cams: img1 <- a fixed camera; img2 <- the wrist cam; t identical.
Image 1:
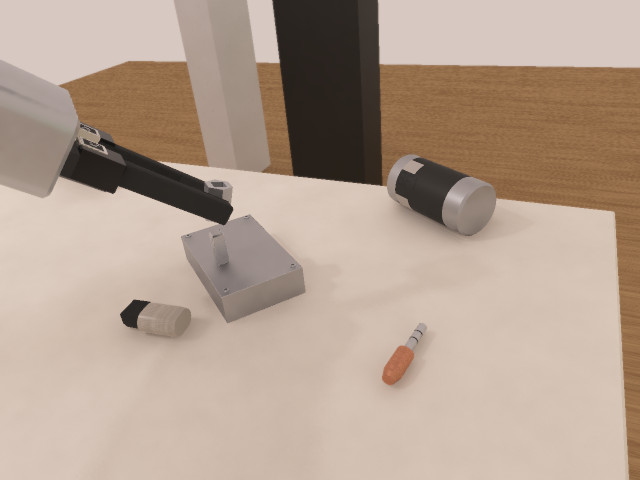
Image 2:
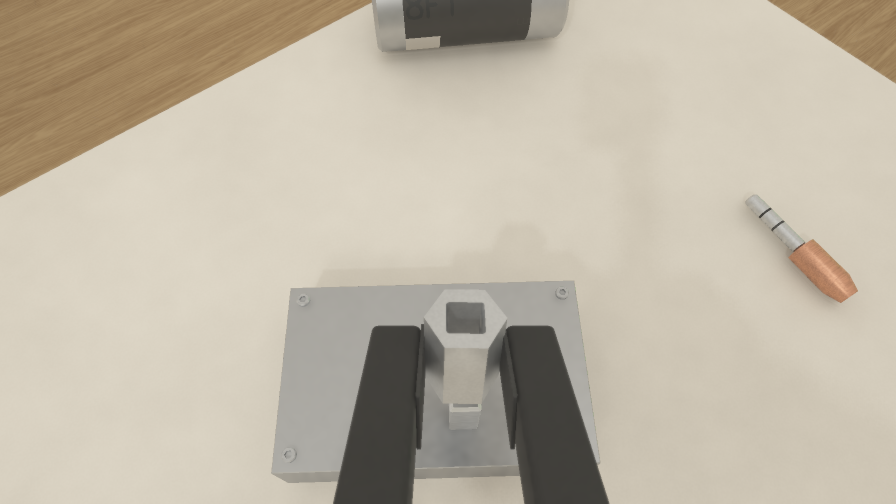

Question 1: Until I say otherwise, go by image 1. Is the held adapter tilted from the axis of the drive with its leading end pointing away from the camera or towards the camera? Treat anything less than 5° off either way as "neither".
neither
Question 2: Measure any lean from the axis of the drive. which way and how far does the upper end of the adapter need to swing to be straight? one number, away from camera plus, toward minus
-2°
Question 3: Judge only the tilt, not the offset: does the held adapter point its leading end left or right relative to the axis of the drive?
Left
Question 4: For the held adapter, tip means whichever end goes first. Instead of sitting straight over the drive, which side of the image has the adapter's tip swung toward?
Left
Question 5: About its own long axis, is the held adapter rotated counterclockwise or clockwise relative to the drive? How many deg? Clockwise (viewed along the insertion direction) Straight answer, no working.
Clockwise, 2°
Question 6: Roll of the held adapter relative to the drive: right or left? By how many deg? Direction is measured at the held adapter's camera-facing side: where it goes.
Left, 2°
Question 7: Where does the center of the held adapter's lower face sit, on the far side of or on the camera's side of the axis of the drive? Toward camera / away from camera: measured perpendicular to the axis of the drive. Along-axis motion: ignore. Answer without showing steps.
Far side
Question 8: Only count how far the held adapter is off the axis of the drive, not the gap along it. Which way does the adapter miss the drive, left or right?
right
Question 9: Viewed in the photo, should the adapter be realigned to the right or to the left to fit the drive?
Left
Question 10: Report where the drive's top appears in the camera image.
(215, 232)
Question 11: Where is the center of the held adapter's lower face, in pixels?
(215, 217)
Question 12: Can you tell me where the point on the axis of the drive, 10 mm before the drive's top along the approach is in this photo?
(213, 221)
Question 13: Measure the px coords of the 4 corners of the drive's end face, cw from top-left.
(209, 232), (219, 228), (222, 233), (212, 236)
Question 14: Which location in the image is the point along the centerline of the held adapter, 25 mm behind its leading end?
(218, 187)
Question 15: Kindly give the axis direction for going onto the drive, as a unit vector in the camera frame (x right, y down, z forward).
[0.09, 0.85, 0.52]
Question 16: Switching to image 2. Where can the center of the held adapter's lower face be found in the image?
(461, 375)
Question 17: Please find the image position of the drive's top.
(465, 395)
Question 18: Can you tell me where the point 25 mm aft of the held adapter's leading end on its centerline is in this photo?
(465, 322)
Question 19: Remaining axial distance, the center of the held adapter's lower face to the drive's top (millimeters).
11.8 mm
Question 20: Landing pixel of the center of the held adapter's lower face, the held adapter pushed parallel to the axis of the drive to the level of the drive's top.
(460, 386)
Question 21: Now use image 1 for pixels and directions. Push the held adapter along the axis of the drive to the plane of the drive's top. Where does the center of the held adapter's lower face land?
(218, 230)
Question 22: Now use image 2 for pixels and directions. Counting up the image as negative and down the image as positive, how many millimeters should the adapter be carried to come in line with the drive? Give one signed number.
+2.6 mm
